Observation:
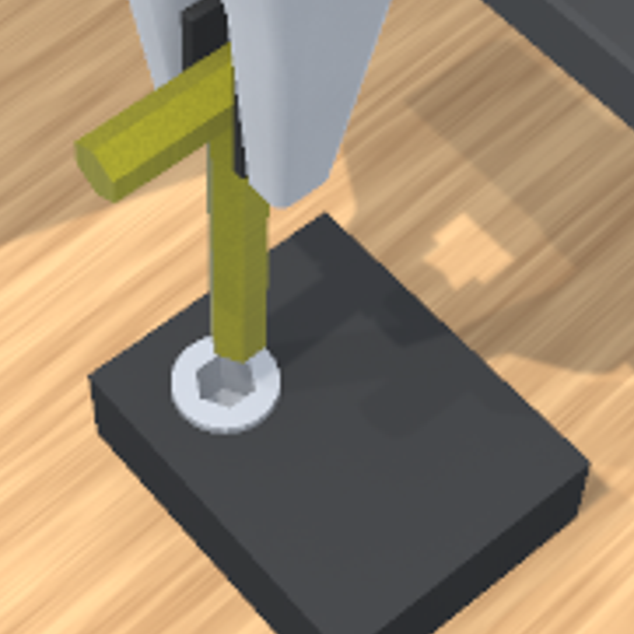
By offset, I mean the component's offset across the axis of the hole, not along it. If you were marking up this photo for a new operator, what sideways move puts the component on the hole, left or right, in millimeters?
Left, 1.8 mm
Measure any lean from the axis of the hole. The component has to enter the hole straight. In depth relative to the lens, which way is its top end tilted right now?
Toward the lens
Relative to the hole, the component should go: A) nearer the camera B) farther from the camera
A
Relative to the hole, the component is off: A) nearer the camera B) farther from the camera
B
